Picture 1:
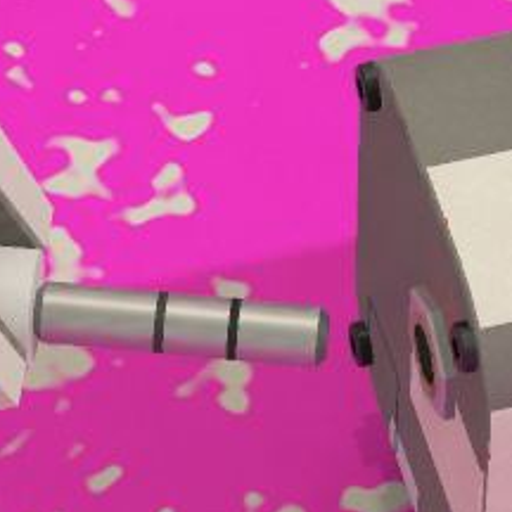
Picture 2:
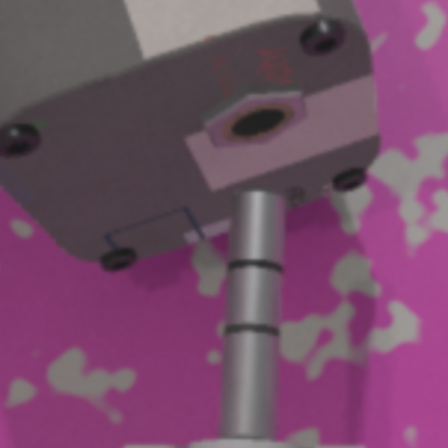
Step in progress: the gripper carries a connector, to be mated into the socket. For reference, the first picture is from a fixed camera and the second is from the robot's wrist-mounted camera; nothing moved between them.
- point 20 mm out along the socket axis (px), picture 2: (313, 271)
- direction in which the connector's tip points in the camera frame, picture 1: [0.99, 0.09, -0.07]
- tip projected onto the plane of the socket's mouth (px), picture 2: (232, 121)
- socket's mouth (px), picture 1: (424, 354)
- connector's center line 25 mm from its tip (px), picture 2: (248, 404)
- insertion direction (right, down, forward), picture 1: [0.97, -0.20, 0.15]

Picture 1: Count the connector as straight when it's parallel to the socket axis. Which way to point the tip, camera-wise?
Away from the camera.

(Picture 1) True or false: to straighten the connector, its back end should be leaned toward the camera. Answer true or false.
true
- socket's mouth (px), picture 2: (258, 122)
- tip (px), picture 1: (327, 337)
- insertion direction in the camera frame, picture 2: [-0.35, -0.91, 0.21]
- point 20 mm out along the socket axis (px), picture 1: (235, 394)
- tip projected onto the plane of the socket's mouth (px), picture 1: (417, 318)
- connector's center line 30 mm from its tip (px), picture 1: (35, 310)

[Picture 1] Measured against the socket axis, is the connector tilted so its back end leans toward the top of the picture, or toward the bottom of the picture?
up

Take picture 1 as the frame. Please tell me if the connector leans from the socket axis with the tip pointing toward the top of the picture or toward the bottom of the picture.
down
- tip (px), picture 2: (258, 193)

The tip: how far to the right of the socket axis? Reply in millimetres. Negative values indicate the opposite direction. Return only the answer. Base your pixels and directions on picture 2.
-3

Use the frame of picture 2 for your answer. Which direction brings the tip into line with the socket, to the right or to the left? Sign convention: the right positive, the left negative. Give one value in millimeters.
+3
